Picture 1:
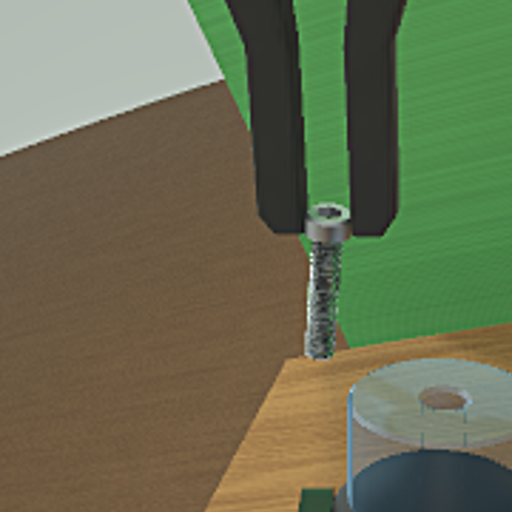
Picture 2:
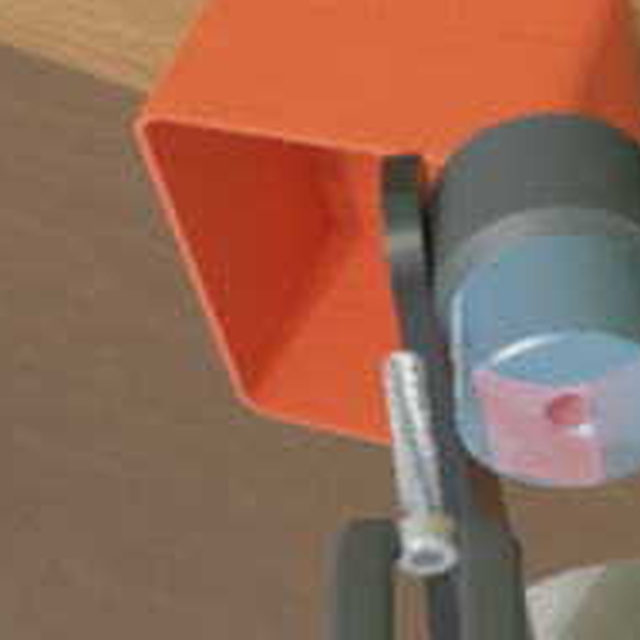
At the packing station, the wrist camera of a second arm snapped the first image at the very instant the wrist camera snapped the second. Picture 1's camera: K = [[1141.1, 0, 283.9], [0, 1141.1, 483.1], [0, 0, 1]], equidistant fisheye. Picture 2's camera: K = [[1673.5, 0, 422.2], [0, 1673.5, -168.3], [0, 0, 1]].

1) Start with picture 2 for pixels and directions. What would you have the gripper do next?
Tilt the held component's rear end 5° left and 8° toward the camera, pivoting on its tip. Move the held component 13 mm right and 8 mm away from the camera. Then guide it straight in.
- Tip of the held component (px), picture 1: (319, 353)
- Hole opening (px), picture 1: (444, 397)
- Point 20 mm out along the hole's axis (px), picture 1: (451, 190)
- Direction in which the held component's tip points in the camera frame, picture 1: [-0.04, 0.77, 0.64]
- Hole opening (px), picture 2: (572, 415)
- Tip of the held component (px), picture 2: (403, 362)
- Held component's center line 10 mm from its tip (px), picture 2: (418, 483)
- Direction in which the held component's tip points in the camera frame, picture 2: [-0.12, -0.62, 0.77]
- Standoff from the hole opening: 0 mm
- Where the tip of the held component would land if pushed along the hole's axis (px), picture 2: (402, 358)
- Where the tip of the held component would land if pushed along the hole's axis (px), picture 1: (319, 356)
